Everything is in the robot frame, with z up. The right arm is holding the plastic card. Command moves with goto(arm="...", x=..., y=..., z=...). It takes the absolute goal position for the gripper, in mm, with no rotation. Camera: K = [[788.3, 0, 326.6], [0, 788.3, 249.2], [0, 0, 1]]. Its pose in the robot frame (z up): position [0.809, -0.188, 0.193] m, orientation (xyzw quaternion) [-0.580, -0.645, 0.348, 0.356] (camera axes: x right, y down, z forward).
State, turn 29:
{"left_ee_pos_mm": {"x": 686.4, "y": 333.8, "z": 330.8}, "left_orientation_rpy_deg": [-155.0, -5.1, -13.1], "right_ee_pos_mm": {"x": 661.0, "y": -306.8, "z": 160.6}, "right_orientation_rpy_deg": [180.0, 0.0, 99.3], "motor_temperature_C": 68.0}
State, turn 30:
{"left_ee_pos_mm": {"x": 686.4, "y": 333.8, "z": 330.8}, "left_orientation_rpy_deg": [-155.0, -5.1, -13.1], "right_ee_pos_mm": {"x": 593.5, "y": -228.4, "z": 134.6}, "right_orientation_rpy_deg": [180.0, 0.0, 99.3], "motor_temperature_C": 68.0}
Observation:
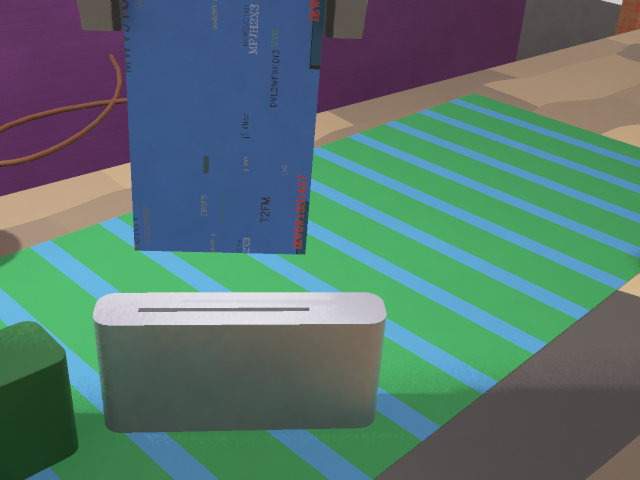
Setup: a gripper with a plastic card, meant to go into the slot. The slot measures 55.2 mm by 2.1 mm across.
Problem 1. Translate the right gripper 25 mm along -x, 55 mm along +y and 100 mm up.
goto(arm="right", x=568.5, y=-173.4, z=234.6)

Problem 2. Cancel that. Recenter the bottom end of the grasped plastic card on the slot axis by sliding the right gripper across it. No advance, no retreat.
goto(arm="right", x=599.0, y=-226.3, z=134.6)
